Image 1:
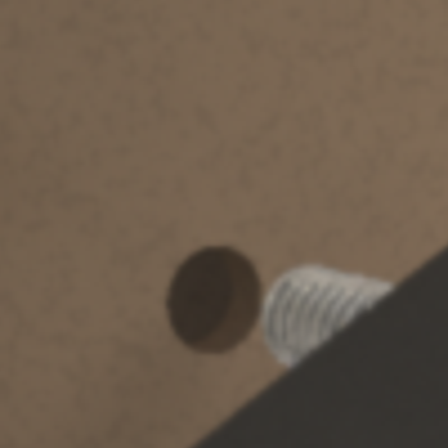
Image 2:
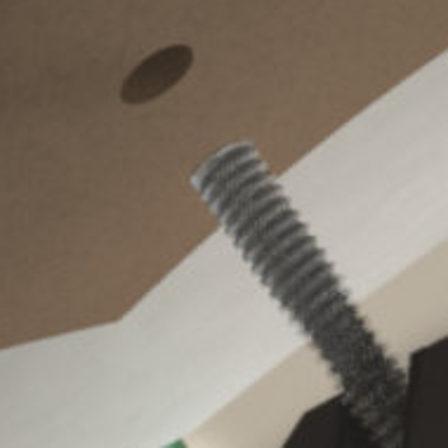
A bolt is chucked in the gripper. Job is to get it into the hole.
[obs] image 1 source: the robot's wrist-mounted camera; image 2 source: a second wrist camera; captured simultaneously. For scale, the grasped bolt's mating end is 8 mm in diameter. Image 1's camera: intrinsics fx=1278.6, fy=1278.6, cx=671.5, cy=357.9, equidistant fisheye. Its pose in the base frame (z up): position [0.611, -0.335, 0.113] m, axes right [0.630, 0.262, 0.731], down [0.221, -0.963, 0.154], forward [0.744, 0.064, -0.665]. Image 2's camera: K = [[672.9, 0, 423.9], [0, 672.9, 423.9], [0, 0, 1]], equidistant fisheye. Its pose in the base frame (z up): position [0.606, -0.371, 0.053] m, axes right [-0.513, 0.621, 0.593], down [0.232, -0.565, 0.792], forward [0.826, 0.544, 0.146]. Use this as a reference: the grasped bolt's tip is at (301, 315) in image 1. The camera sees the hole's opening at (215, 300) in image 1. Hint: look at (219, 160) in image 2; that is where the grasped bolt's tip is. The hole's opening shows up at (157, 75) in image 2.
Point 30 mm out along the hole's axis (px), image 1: (420, 354)
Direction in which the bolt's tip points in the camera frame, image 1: [-0.75, -0.18, 0.63]
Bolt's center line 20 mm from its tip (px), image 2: (324, 312)
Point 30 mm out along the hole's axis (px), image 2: (315, 287)
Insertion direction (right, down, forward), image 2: [-0.59, -0.79, -0.15]
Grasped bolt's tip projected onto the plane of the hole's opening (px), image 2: (159, 80)
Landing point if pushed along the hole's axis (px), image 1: (228, 296)
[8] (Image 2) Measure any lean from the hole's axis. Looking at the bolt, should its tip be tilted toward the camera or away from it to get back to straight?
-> away
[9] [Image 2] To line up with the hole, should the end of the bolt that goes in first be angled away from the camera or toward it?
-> away
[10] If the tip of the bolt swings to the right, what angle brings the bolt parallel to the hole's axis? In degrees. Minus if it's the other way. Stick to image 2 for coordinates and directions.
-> -2
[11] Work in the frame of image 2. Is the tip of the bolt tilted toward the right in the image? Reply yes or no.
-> yes
